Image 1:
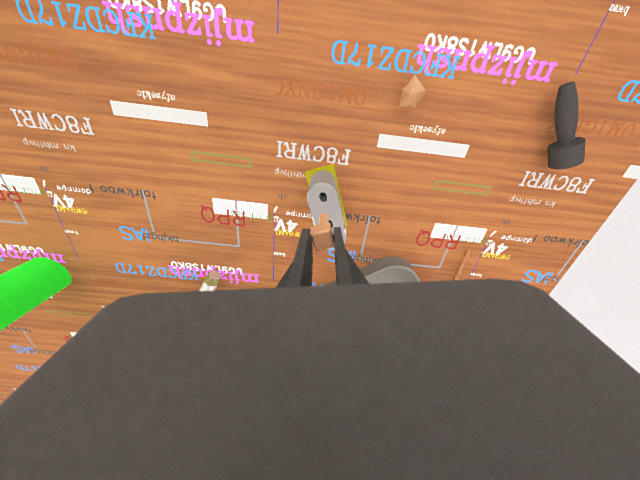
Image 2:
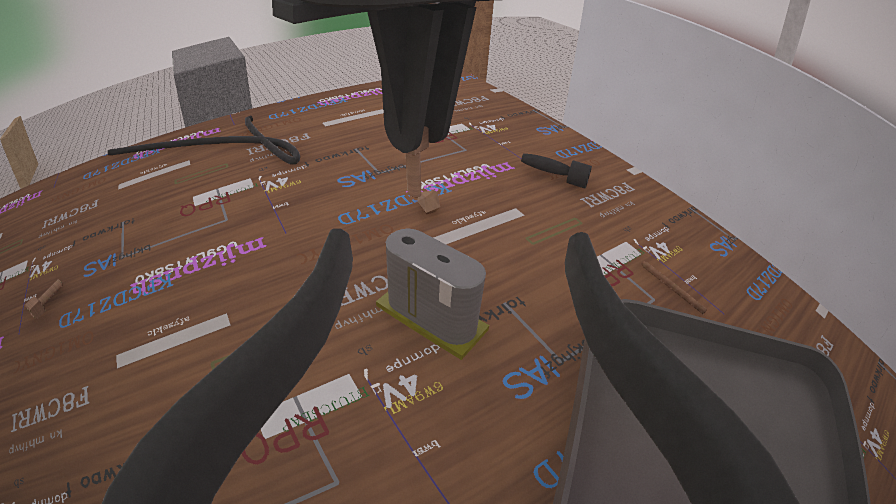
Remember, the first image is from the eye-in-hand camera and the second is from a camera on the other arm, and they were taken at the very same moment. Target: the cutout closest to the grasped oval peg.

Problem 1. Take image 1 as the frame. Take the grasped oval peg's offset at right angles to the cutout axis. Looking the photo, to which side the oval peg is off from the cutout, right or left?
Right
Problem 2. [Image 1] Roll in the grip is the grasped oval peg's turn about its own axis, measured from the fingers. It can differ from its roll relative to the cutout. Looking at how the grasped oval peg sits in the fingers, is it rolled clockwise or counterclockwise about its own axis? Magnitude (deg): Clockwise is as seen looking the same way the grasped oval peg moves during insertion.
11 degrees counterclockwise
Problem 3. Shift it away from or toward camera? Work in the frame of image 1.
Toward
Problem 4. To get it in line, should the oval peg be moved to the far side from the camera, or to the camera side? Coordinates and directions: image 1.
To the camera side, 4 mm.
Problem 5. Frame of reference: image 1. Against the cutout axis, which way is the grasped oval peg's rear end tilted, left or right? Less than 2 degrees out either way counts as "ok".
ok
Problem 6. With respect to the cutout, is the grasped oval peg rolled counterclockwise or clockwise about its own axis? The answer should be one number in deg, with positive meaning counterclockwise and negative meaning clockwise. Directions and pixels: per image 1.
1
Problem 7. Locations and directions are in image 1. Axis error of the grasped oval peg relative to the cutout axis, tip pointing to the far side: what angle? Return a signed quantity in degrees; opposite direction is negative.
3
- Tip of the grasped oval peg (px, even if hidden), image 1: [323, 218]
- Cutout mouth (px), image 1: [323, 197]
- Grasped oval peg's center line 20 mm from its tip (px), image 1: [323, 230]
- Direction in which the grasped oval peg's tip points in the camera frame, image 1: [0.04, -0.42, 0.91]
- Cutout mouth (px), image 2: [408, 240]
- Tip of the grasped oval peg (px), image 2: [414, 194]
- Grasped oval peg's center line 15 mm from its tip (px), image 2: [413, 164]
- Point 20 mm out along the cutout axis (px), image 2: [408, 206]
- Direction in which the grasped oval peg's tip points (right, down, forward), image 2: [-0.01, 0.78, 0.63]
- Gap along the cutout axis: 28 mm
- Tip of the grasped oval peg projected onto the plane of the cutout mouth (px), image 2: [413, 243]
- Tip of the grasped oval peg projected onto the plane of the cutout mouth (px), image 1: [324, 202]
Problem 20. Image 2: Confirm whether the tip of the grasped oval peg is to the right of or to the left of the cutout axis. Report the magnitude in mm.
3 mm right
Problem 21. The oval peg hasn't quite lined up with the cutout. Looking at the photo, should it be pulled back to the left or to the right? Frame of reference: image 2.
It should be pulled back to the left.
